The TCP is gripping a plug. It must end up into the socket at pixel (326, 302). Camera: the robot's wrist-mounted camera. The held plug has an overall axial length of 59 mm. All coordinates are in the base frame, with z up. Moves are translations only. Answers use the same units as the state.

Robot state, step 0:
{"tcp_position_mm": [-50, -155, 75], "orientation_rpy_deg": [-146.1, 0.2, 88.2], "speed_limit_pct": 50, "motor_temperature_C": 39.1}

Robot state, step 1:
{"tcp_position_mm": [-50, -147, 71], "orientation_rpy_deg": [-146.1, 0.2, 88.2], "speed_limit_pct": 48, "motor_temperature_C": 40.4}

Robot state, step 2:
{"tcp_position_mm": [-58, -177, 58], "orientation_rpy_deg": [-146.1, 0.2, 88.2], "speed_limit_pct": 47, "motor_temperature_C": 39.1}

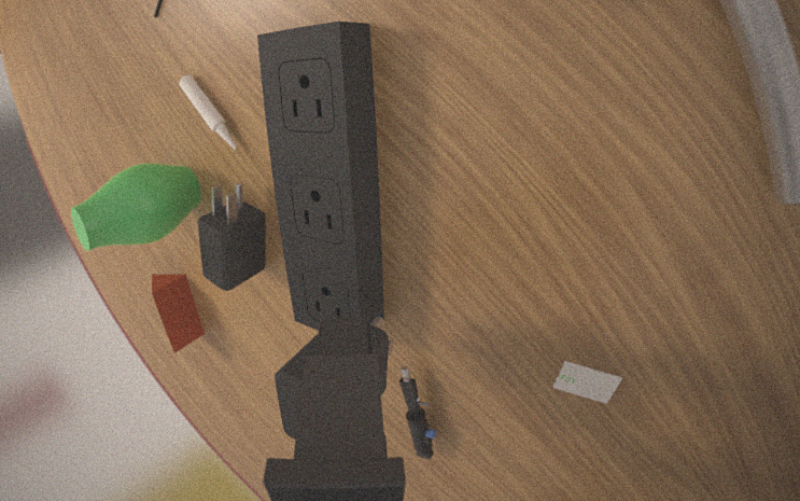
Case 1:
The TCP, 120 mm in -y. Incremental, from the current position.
[0, -120, 0]

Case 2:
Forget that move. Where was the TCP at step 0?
[-50, -155, 75]
